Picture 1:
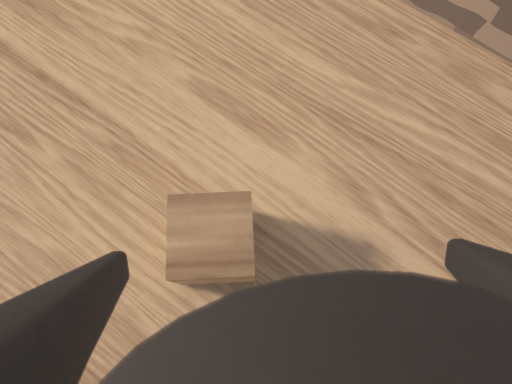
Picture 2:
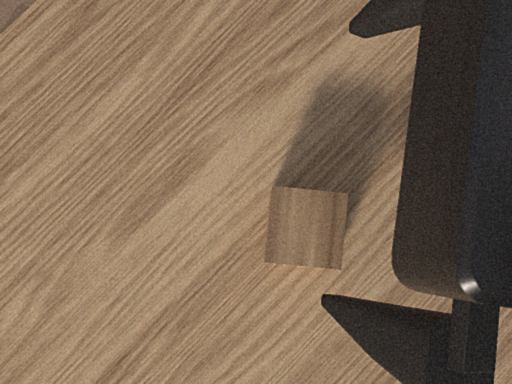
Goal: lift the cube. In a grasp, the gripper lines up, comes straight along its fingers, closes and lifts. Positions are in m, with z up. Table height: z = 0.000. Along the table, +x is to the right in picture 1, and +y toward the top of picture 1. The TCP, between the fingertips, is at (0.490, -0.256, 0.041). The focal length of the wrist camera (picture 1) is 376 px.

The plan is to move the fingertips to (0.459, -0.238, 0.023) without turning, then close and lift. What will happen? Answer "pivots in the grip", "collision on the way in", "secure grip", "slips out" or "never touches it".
secure grip
